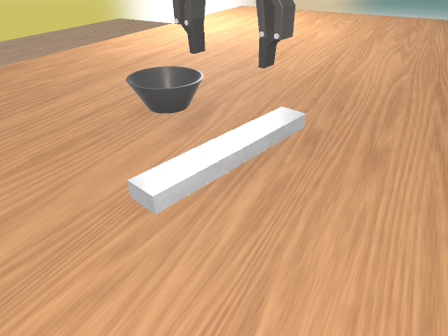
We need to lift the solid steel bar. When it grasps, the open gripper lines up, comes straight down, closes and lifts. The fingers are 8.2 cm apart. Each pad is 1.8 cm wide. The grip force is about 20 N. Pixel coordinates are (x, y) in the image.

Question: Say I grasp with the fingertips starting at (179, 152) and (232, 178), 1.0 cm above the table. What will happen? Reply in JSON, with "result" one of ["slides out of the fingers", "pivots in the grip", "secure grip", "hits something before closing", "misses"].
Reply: {"result": "pivots in the grip"}
